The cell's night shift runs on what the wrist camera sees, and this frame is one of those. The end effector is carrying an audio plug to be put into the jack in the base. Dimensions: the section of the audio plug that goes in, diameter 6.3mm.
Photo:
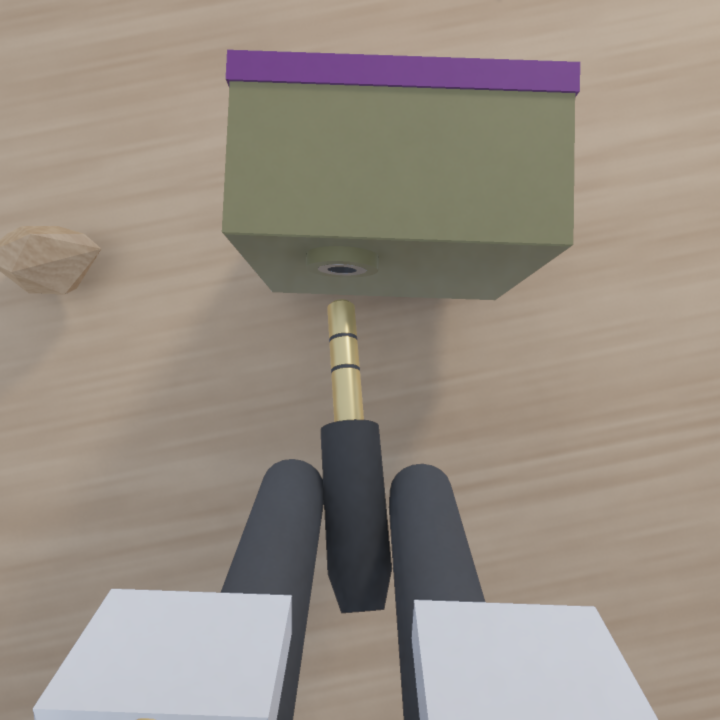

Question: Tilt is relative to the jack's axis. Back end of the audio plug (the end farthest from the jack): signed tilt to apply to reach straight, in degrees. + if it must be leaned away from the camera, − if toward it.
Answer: 20°
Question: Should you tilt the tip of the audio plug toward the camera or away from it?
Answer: toward
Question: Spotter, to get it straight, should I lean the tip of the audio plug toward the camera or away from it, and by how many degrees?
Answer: Toward the camera, 20°
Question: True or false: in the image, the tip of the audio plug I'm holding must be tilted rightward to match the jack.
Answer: True
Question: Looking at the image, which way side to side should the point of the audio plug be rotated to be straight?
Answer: Right
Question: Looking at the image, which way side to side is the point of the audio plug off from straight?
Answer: Left
